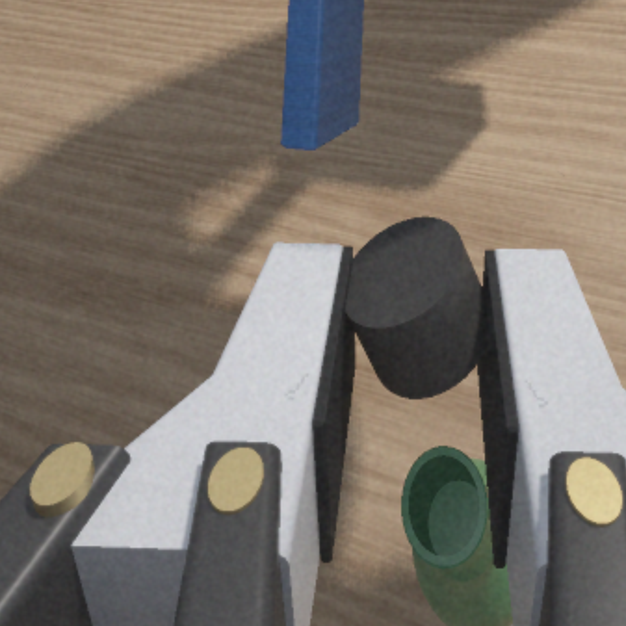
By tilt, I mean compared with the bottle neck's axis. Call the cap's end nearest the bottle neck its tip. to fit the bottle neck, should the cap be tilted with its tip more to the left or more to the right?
left
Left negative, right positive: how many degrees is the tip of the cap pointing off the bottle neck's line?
13°
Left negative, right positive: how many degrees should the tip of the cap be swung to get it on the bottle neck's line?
-13°
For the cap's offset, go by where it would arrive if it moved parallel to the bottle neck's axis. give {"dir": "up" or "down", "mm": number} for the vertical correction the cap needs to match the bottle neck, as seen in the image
{"dir": "down", "mm": 15}
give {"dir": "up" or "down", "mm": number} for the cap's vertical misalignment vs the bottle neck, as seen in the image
{"dir": "up", "mm": 15}
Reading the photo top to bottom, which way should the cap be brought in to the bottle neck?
Toward the bottom
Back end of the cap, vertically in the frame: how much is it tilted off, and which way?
23°, up
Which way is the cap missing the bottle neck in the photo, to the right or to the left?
It's missing it to the right.
